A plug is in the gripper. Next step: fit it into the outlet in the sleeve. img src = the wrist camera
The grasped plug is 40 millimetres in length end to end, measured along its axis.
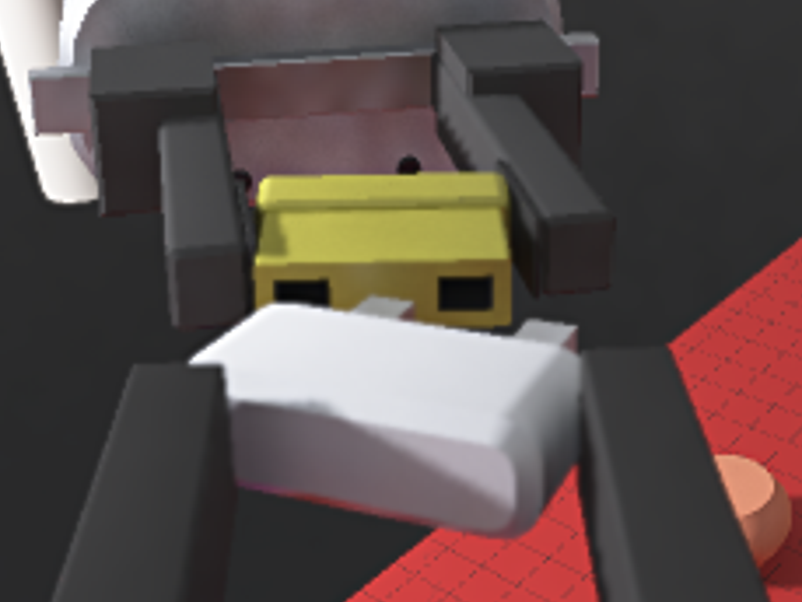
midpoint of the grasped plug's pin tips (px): (472, 323)
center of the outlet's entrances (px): (383, 295)
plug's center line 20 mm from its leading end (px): (410, 384)
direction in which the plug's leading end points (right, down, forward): [0.38, -0.26, 0.89]
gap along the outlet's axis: 10 mm
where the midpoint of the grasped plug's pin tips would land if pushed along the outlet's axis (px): (468, 290)
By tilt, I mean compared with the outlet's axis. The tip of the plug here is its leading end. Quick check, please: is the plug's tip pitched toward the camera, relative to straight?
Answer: No
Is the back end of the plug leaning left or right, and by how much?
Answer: Left, 24°
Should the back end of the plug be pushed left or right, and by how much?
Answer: Right, 24°
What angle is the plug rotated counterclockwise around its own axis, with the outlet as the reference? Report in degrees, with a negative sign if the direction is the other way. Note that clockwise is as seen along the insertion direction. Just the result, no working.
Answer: 1
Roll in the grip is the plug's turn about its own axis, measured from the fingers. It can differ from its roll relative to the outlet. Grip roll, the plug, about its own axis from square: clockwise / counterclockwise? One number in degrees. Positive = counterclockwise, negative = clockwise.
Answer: -1
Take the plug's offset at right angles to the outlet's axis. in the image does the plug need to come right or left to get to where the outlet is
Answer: left
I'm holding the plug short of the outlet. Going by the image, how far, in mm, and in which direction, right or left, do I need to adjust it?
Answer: 11 mm, left
